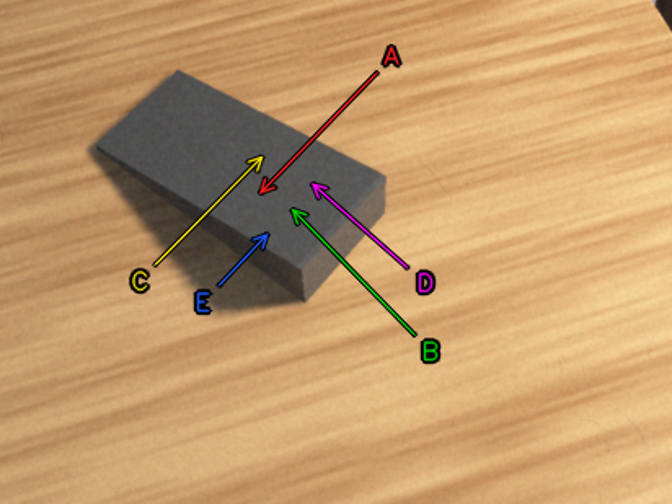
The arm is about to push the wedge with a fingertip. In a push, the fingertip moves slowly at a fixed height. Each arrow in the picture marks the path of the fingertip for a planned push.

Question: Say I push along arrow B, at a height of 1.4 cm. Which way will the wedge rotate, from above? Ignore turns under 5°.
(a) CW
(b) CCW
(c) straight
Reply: c
